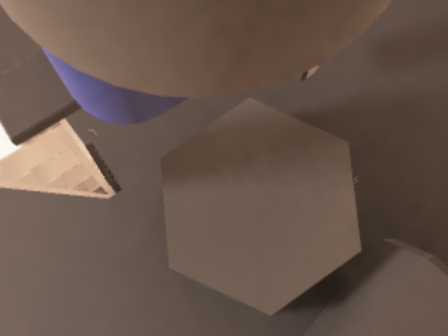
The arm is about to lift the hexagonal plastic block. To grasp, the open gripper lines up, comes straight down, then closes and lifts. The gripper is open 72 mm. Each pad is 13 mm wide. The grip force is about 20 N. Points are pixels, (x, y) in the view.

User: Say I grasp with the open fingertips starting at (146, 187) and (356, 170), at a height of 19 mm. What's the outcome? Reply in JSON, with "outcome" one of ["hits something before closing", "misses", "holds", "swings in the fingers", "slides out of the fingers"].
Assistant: {"outcome": "holds"}
